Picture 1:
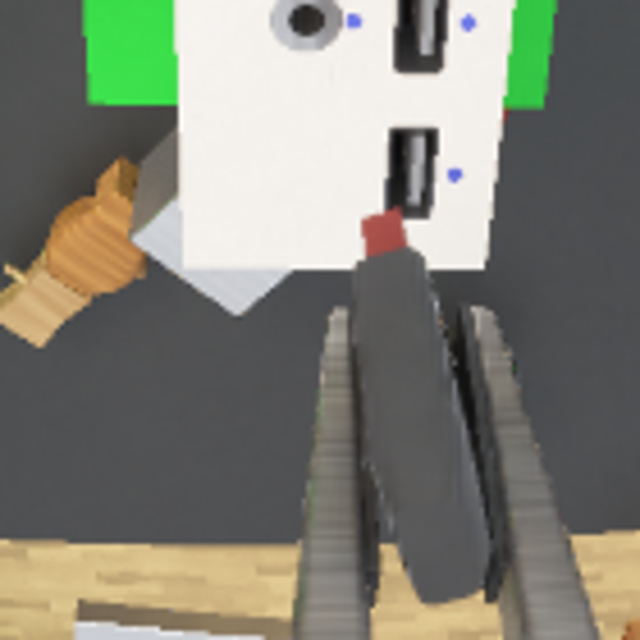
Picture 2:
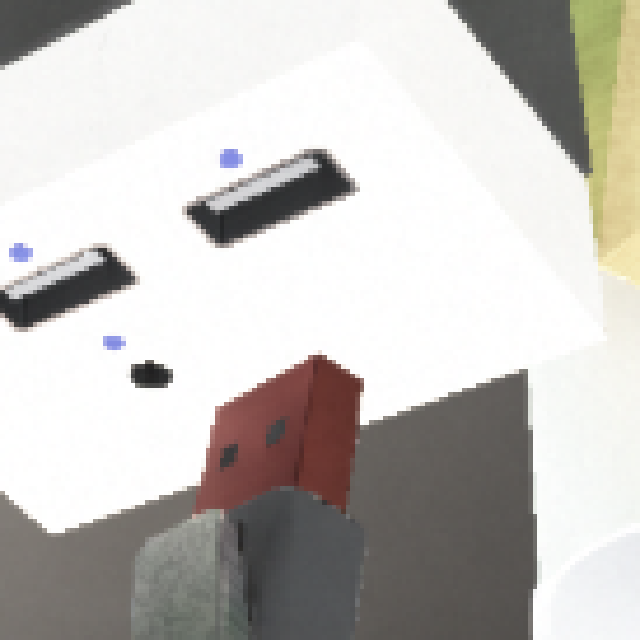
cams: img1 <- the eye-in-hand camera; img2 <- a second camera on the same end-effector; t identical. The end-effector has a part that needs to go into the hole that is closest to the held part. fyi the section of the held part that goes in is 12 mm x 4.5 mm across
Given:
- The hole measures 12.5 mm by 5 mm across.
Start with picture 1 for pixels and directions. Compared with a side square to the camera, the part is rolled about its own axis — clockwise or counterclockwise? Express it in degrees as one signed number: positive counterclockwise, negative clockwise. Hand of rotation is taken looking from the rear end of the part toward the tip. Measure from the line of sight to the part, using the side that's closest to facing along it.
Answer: 6
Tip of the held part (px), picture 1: [392, 258]
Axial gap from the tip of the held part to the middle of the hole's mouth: 16.9 mm
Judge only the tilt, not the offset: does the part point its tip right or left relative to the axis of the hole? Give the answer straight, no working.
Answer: Left
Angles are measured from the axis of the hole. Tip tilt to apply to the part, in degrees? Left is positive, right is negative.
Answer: -2°
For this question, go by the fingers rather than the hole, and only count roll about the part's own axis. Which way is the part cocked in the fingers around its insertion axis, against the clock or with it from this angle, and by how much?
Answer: Against the clock, 17°
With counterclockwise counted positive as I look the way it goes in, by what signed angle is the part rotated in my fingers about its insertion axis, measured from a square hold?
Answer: 17°
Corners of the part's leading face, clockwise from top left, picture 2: [213, 406], [319, 347], [367, 378], [260, 434]
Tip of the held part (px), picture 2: [288, 392]
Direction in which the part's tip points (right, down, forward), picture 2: [0.24, -0.73, 0.64]
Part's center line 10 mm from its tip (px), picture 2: [267, 511]
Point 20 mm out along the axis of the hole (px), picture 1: [424, 275]
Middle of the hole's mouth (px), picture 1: [410, 173]
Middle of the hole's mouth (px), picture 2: [268, 199]
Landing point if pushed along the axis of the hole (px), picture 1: [383, 173]
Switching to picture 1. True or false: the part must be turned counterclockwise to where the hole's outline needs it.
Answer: False
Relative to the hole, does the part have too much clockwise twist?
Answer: No.
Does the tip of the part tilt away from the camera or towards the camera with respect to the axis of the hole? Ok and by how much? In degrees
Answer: Away, 9°
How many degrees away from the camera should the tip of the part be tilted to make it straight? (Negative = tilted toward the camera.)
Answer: -9°
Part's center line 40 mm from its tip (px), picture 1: [428, 481]
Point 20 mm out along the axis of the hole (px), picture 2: [262, 402]
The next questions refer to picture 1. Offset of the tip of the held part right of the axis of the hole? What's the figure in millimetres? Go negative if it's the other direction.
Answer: -3.2
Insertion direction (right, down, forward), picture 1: [0.03, -0.44, 0.90]
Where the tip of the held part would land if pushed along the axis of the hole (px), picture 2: [291, 223]
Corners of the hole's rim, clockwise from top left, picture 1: [392, 128], [435, 129], [428, 216], [387, 215]
